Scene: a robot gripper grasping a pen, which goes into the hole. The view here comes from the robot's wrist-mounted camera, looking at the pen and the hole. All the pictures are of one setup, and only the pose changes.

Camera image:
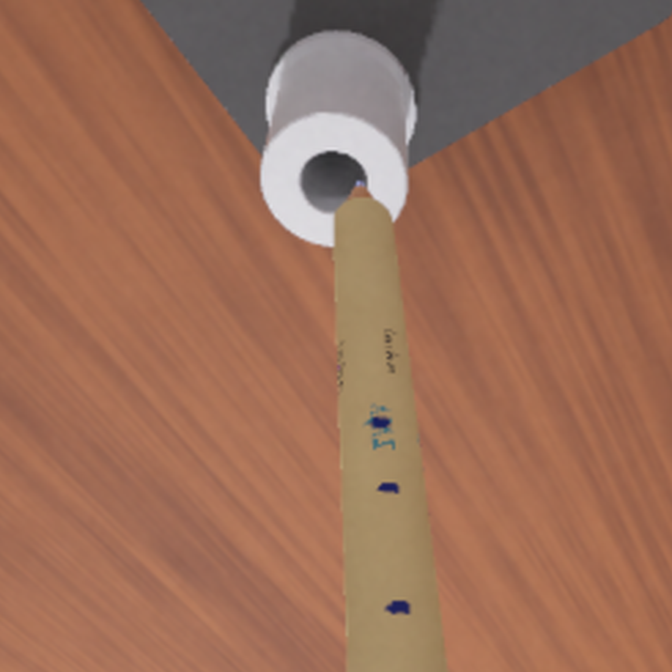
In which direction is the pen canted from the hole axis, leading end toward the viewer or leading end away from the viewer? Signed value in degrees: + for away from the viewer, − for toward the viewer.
-0.1

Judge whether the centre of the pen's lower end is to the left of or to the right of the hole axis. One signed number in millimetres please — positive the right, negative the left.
+5

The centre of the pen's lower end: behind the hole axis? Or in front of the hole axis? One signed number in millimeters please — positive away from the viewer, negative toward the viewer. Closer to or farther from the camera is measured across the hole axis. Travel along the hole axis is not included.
-6
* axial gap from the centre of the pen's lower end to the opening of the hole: 11 mm

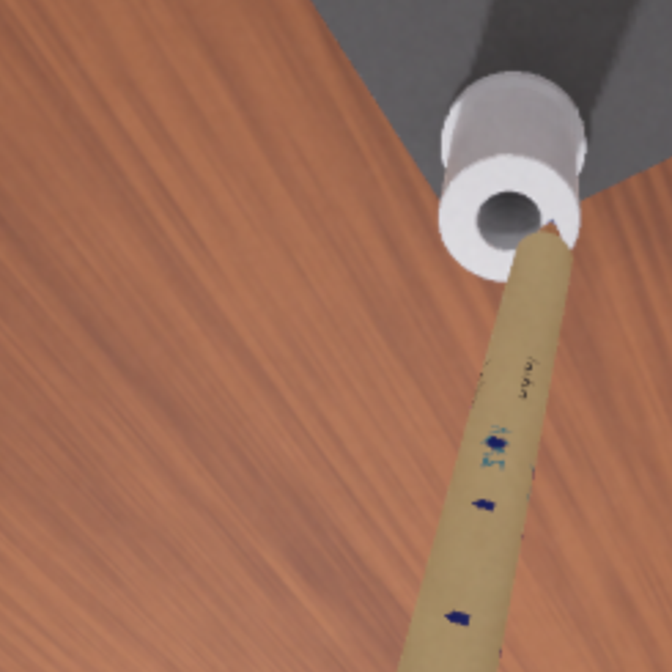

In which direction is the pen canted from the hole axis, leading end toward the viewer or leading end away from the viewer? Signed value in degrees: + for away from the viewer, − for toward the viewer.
+2.1

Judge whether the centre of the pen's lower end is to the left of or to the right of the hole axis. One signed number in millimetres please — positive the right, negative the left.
+8

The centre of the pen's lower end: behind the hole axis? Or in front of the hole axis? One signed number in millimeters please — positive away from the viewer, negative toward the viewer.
-6
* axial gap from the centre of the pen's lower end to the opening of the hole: 11 mm

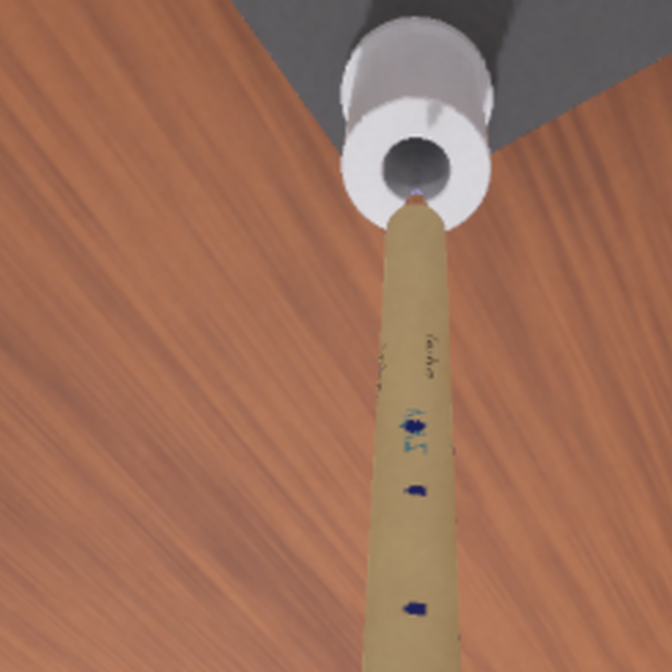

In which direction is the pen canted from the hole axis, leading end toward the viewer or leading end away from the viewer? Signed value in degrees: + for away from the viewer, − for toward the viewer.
0.0

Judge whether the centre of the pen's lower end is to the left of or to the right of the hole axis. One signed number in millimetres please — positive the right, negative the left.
0

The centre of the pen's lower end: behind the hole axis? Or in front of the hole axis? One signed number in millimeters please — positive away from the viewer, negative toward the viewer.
0
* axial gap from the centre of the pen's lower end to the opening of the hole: 8 mm

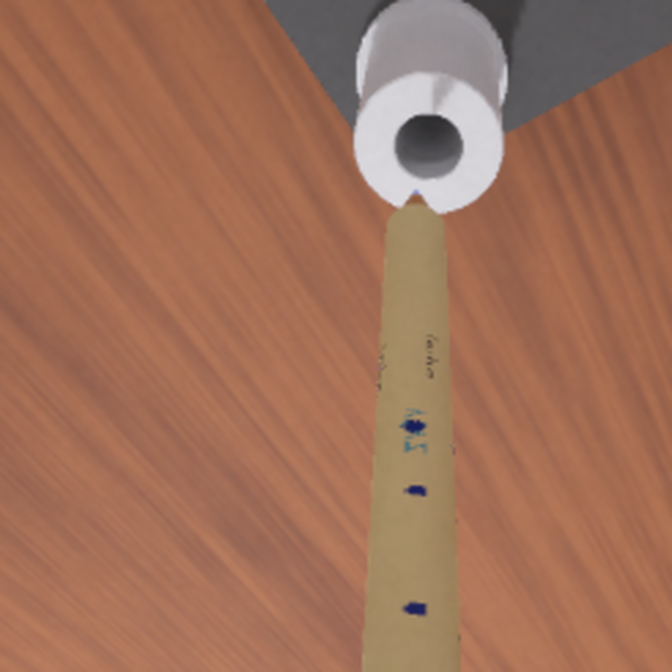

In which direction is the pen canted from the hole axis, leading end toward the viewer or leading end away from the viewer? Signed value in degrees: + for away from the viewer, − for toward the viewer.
+0.4

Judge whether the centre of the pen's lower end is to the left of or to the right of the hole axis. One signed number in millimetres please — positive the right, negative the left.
-2

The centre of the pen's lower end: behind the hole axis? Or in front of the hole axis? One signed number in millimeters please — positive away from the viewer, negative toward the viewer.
+4
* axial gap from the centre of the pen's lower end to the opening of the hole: 10 mm

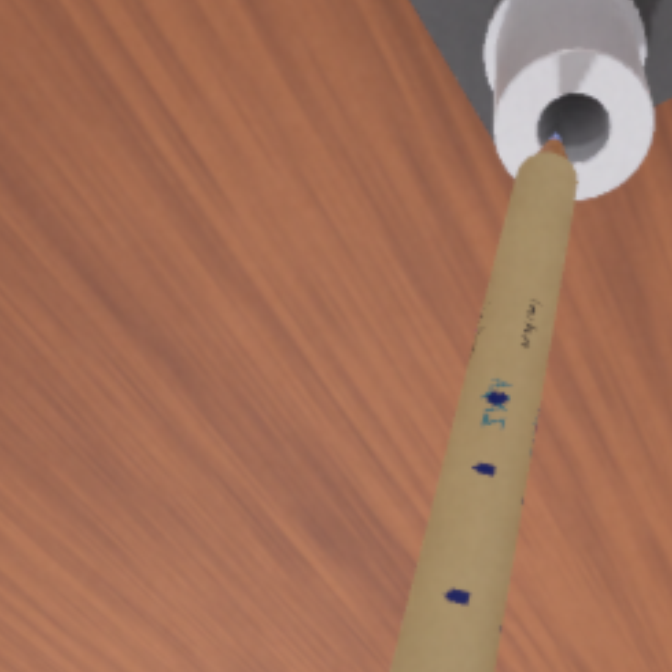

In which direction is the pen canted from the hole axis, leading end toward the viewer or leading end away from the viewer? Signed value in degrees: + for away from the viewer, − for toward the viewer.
-2.0

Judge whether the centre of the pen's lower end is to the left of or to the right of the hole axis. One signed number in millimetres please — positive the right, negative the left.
-3

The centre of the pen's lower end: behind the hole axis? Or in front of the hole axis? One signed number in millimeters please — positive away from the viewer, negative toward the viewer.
-1
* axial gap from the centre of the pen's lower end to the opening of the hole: 3 mm
